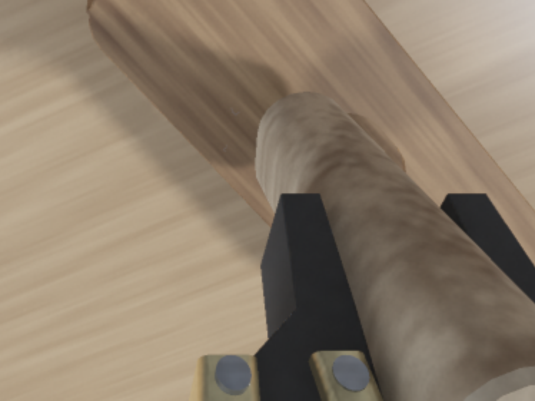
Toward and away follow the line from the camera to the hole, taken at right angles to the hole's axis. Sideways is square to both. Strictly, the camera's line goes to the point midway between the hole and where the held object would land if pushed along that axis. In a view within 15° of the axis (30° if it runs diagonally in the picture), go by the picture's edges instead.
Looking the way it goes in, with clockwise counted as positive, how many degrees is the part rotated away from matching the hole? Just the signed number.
+42
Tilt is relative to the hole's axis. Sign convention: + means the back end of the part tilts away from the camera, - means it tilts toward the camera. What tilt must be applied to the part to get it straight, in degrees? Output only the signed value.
+2
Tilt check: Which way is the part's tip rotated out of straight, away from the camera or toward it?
The tip is rotated 2° away from the camera.
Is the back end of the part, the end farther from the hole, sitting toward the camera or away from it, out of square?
Toward the camera
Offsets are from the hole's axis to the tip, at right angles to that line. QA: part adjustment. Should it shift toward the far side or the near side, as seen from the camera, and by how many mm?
Far side, 17.9 mm
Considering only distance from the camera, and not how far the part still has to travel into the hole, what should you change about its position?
Move it farther from the camera
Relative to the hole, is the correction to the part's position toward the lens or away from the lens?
Away from the lens
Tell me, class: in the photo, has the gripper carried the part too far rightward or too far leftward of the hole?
It has carried it too far leftward.
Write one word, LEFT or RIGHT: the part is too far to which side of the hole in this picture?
LEFT
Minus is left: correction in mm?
7.5 mm
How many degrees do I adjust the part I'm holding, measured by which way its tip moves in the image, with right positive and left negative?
3°
